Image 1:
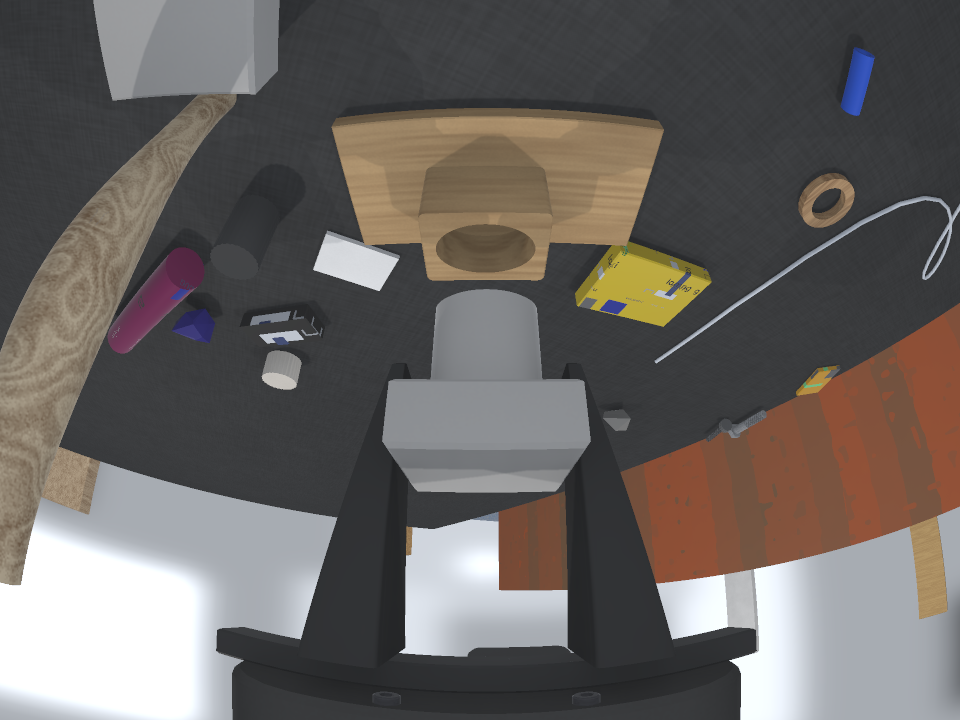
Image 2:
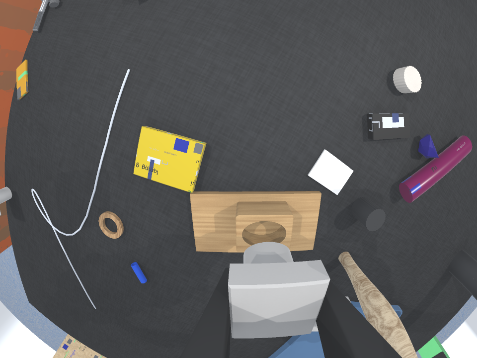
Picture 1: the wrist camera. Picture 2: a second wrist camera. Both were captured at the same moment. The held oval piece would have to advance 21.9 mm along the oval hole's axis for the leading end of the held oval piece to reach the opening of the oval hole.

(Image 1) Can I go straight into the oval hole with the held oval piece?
Yes. It's lined up and straight, so slide it straight in.
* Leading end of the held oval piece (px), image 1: (486, 307)
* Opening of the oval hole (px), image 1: (485, 249)
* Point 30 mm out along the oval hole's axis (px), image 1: (485, 332)
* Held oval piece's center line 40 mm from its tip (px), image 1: (486, 450)
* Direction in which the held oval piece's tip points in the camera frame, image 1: [0.00, -0.87, 0.50]
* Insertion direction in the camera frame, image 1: [0.00, -0.87, 0.50]
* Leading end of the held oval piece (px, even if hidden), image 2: (267, 253)
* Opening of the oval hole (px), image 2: (264, 234)
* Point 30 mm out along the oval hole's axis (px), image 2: (268, 262)
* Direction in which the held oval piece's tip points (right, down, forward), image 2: [0.01, -0.29, 0.96]
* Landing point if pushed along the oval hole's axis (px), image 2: (264, 234)
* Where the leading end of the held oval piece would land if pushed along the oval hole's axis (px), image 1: (486, 250)
